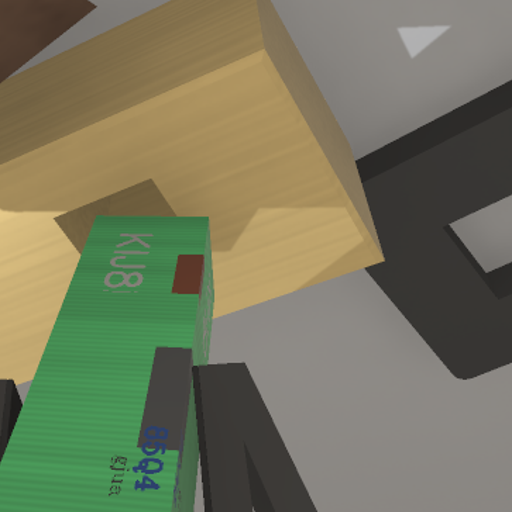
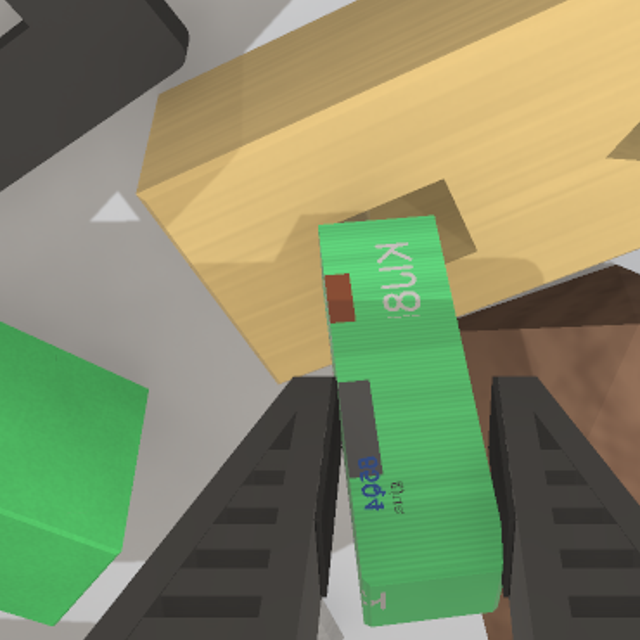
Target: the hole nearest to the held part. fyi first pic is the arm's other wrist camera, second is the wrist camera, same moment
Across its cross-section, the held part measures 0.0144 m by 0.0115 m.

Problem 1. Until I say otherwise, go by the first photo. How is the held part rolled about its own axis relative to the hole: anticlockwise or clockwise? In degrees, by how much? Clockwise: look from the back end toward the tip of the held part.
Clockwise, 23°
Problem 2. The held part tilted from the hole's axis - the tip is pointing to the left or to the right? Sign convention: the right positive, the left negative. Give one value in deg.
+6
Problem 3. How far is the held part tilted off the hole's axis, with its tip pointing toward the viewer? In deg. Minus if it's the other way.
-10
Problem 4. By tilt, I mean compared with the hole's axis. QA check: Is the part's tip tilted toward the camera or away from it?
The tip is tilted 10° away from the camera.
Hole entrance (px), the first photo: (124, 230)
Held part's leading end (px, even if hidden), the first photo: (156, 252)
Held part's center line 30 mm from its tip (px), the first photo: (114, 433)
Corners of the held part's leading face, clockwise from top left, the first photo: (103, 217), (203, 218), (208, 287), (111, 284)
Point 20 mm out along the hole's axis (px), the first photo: (110, 355)
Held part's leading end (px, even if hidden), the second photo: (376, 249)
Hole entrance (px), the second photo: (408, 237)
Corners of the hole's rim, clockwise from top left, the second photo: (336, 223), (444, 178), (477, 251), (375, 291)
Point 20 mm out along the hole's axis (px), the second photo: (419, 335)
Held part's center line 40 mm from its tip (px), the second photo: (421, 521)
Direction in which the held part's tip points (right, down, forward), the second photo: [-0.14, -0.83, 0.53]
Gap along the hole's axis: 3 mm
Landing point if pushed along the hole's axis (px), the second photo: (374, 233)
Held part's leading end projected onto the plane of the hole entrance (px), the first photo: (157, 234)
